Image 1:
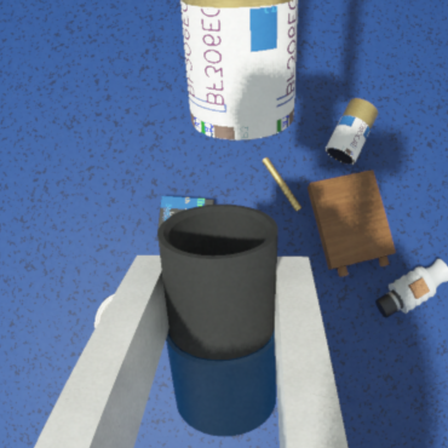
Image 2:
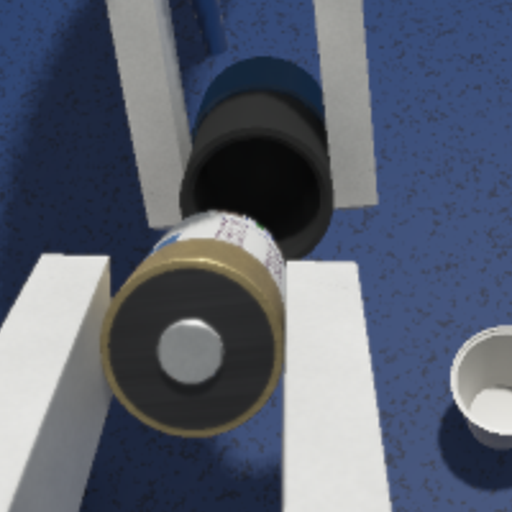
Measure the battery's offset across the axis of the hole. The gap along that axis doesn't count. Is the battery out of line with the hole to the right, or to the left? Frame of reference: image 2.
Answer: left
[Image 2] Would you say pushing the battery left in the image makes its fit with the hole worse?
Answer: Yes
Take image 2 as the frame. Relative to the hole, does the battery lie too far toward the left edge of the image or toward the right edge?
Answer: It lies too far toward the left edge.
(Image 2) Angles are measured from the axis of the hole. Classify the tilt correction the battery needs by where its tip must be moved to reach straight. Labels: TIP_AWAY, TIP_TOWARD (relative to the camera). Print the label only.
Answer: TIP_TOWARD
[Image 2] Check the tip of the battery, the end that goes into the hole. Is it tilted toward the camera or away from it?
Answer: Away from it
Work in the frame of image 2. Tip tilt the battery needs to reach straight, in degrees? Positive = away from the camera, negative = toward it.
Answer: -13°
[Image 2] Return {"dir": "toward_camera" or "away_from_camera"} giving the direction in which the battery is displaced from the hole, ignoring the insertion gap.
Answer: {"dir": "away_from_camera"}
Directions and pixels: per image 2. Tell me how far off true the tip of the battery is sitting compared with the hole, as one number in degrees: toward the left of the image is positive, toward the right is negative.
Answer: -2°
